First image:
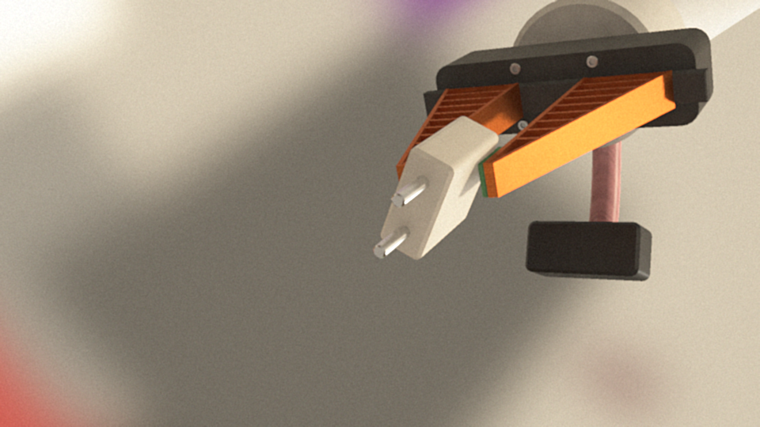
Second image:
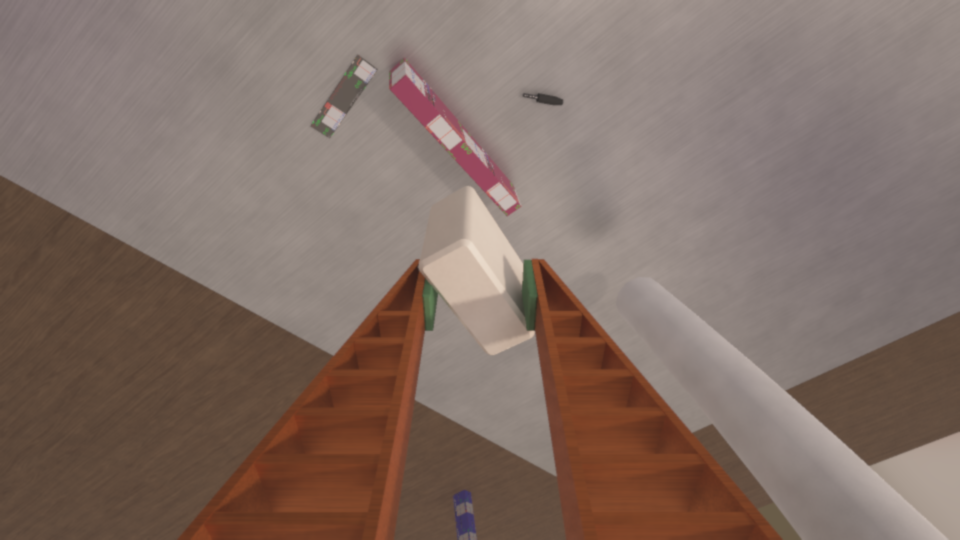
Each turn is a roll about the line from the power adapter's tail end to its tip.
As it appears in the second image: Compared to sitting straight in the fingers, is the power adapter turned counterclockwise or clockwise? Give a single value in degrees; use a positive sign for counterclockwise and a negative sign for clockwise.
31

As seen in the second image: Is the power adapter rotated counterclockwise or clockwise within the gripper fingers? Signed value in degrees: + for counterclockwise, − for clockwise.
31
